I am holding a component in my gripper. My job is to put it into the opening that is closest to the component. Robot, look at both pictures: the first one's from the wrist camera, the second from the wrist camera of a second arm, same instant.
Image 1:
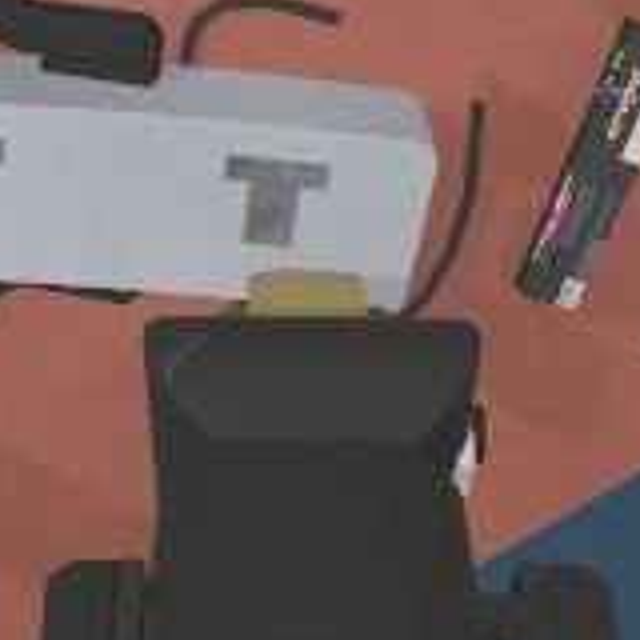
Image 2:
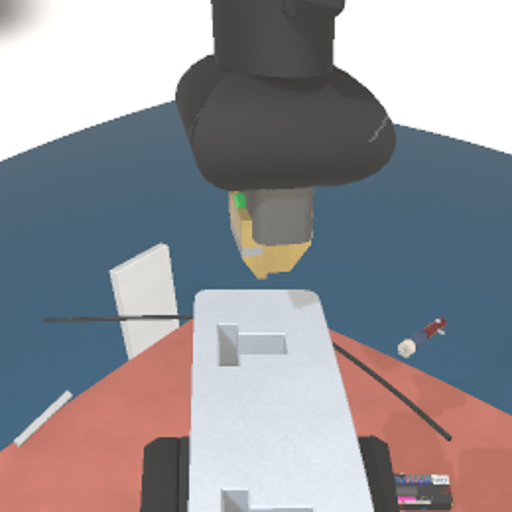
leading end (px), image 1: (303, 290)
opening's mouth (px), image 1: (273, 205)
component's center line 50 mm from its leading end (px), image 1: (314, 604)
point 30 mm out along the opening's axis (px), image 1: (277, 347)
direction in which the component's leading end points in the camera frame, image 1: [0.04, -0.72, 0.69]
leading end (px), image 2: (271, 268)
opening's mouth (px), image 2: (252, 343)
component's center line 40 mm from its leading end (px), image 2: (271, 47)
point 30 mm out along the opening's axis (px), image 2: (259, 196)
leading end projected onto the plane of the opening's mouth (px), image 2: (267, 331)
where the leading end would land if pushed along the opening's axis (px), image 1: (299, 228)
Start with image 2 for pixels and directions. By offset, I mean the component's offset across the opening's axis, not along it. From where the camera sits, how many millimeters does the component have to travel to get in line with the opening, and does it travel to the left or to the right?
2.6 mm, to the left
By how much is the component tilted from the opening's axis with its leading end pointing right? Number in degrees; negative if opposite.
2
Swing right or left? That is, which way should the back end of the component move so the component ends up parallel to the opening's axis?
right
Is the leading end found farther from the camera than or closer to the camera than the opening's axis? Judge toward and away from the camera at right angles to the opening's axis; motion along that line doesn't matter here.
farther
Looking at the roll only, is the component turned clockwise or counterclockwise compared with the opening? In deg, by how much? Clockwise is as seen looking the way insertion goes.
counterclockwise, 7°
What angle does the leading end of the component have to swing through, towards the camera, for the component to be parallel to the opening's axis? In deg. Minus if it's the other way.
1
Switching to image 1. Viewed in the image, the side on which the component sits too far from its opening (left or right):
Right
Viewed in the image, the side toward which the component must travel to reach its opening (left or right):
Left
